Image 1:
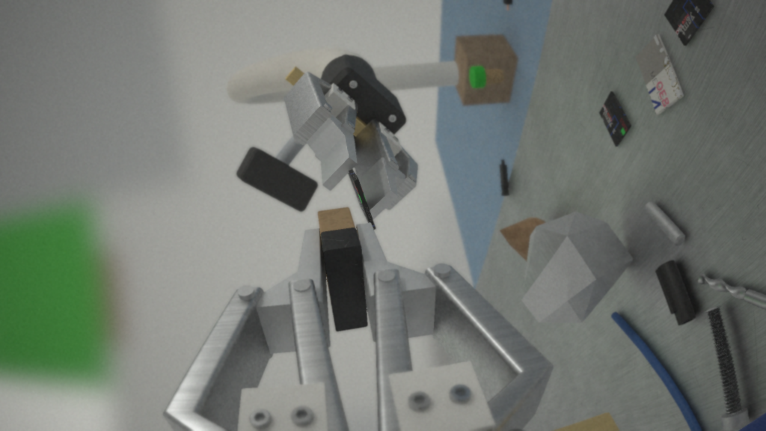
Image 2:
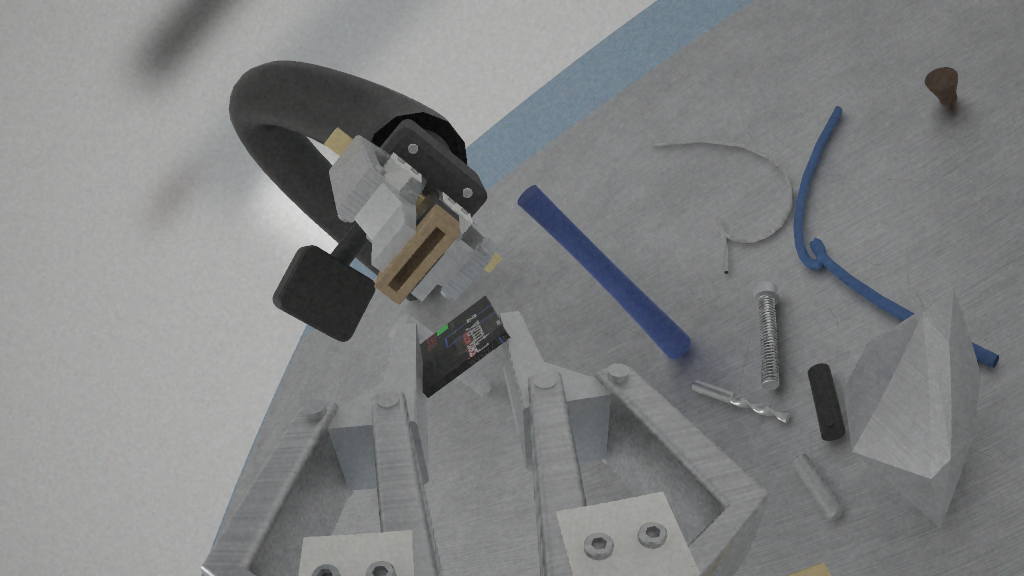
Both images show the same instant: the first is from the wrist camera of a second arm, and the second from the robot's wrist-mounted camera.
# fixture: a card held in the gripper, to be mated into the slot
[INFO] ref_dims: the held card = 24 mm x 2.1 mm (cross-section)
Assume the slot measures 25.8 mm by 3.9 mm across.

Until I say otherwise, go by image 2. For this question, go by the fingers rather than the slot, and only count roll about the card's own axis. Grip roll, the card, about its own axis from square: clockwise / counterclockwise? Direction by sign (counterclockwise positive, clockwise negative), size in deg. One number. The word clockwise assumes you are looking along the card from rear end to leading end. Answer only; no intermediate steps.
30

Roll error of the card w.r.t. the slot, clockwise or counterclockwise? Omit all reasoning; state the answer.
clockwise

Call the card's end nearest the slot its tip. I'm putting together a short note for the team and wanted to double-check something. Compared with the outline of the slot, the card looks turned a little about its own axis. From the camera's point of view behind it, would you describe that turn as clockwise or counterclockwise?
Clockwise

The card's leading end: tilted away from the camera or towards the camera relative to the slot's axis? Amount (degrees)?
7° away

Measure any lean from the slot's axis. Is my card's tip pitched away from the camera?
Yes.

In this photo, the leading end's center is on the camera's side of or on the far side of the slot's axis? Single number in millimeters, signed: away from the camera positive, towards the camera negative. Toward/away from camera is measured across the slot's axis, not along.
8.5

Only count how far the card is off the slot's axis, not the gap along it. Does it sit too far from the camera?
Yes.
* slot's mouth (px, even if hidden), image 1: (337, 248)
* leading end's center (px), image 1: (365, 205)
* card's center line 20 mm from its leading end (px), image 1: (357, 191)
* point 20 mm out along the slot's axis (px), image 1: (331, 220)
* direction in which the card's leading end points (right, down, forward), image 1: [0.22, 0.36, -0.91]
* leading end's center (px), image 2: (453, 323)
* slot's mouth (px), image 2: (416, 260)
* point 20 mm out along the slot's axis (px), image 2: (412, 281)
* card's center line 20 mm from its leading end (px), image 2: (460, 347)
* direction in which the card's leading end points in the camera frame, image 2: [-0.19, -0.24, 0.95]
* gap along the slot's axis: 29.3 mm
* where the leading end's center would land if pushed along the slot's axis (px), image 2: (452, 287)
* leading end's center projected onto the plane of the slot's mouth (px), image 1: (379, 243)
